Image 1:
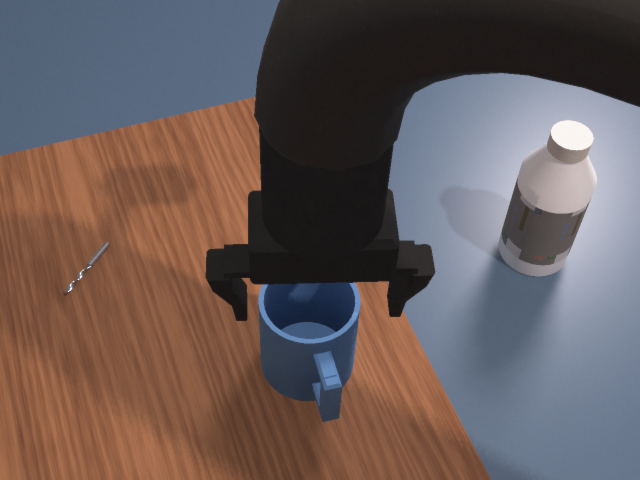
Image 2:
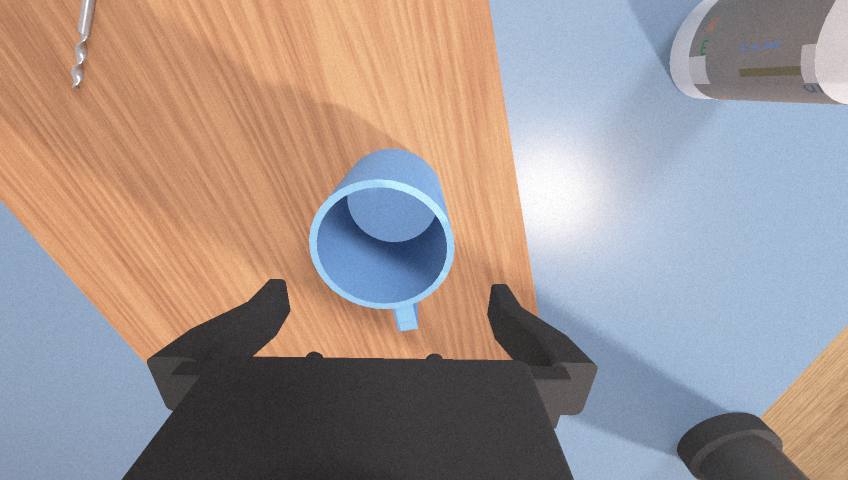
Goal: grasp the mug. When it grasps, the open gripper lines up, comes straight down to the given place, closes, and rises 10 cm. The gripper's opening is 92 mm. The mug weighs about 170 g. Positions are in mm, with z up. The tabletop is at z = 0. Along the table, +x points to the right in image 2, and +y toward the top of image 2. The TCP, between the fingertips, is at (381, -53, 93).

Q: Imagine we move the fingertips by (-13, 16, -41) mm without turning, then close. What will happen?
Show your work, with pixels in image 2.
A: Open fingertips: (286, 228) and (453, 232)
Their height above the table: 53 mm
Way in: clear.
The fingers overlap it by 25 mm from their tips.
Width at the pads: 68 mm
Once gripped, the pads press on it head-on.
Weight: about 170 g
Center of mass: (391, 226), 6 mm horizontally from the middle of where it's gripped
The pads can hold that.
Answer: It's held firmly, and lifts cleanly.

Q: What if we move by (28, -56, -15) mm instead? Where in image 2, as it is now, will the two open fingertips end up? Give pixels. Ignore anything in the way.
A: (364, 361) and (523, 364)

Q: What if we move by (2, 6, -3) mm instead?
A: (293, 282) and (494, 286)
